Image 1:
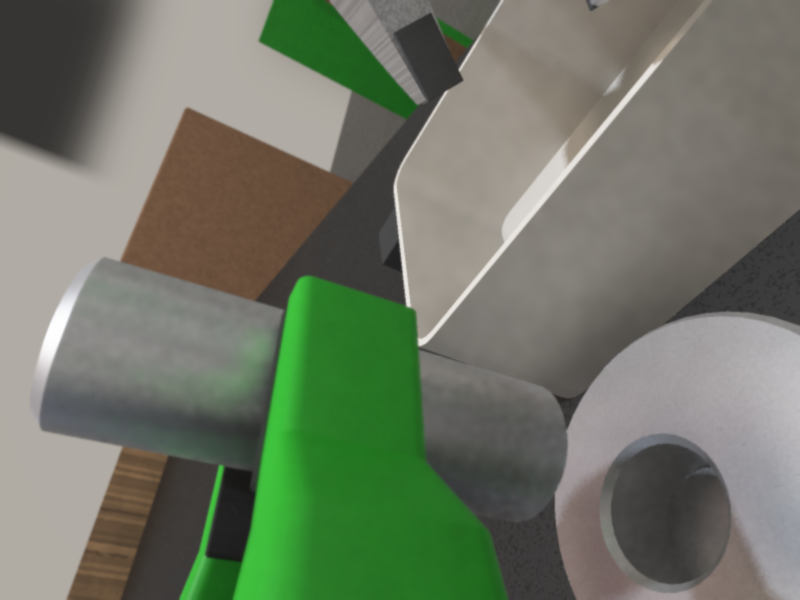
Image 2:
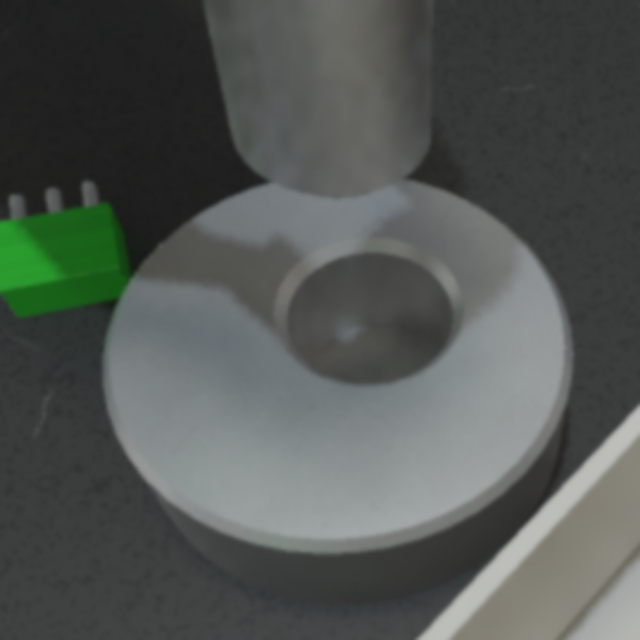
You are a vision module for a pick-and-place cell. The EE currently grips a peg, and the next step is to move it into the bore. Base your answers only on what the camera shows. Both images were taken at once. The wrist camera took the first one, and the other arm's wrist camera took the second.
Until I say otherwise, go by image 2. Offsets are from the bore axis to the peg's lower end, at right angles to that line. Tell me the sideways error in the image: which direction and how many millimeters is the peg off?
Left, 1.4 mm
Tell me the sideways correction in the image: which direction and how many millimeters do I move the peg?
Right, 1.4 mm
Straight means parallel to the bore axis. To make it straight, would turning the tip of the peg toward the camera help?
No
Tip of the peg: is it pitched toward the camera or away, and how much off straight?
Toward, 2°
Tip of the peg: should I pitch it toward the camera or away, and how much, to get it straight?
Away, 2°
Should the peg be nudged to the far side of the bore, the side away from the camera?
Yes
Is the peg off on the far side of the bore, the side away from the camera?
No
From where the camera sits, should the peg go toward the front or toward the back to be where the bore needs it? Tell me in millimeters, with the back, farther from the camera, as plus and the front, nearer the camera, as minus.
+4.1 mm
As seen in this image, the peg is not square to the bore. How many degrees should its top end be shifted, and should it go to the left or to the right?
3 degrees, to the left
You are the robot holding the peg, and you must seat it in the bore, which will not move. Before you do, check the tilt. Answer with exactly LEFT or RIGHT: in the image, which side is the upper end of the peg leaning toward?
RIGHT
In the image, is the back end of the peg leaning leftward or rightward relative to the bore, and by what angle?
Rightward, 3°
